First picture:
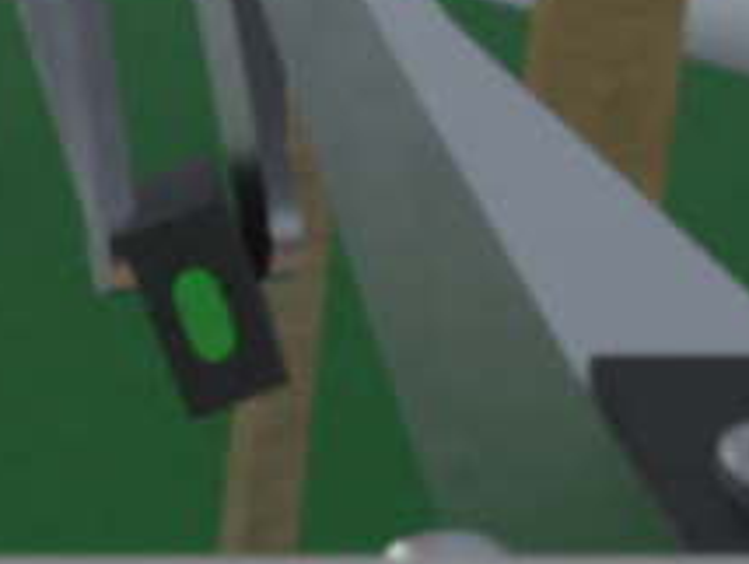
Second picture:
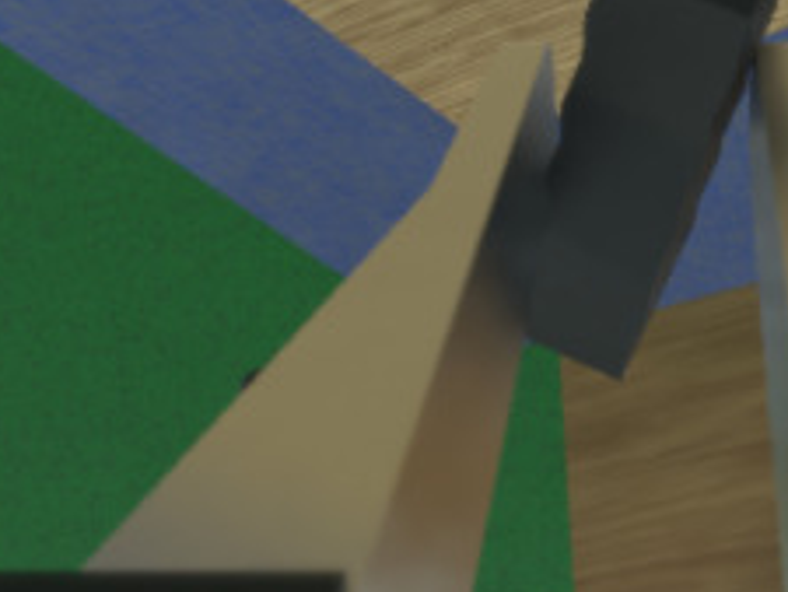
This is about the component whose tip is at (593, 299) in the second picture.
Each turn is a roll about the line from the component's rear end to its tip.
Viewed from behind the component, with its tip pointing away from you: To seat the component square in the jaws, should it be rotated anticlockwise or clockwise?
Anticlockwise

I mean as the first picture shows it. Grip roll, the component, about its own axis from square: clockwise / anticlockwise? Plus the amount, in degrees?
19 deg anticlockwise

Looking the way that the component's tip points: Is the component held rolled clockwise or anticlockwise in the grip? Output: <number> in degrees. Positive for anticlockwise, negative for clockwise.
-19

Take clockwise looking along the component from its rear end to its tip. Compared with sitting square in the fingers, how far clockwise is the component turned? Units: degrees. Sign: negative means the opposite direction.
19
